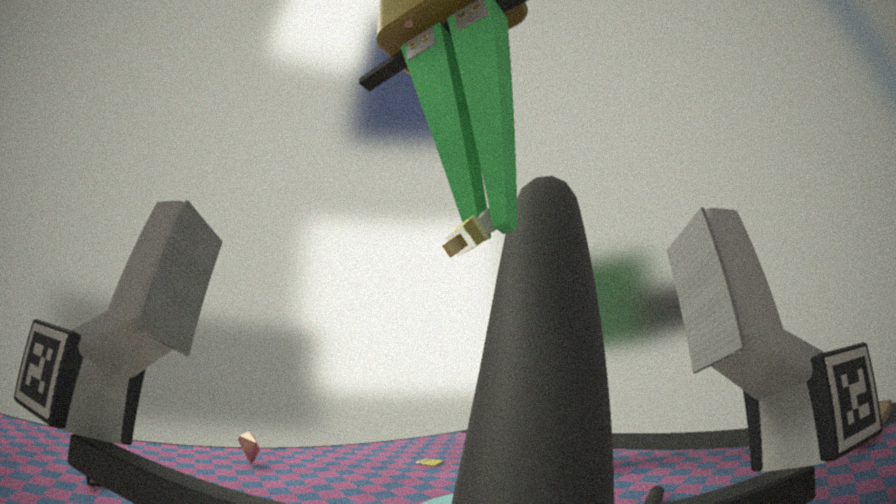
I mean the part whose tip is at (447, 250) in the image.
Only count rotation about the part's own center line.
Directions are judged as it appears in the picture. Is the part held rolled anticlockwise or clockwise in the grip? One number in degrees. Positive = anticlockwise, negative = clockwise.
11.8
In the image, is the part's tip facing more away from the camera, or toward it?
Toward
